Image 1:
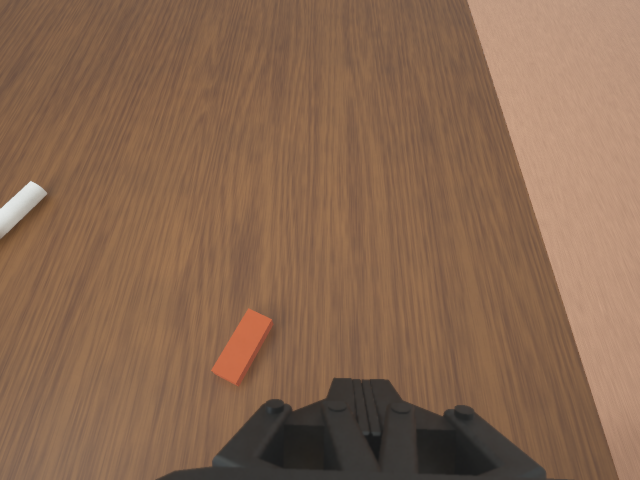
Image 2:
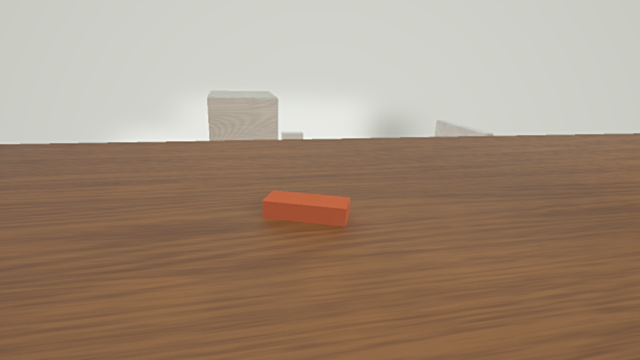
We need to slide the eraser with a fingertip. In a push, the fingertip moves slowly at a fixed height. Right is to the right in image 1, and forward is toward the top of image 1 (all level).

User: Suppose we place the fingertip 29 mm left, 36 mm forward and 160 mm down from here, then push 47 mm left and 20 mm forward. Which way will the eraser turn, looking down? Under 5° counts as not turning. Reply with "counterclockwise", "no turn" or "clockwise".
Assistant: clockwise
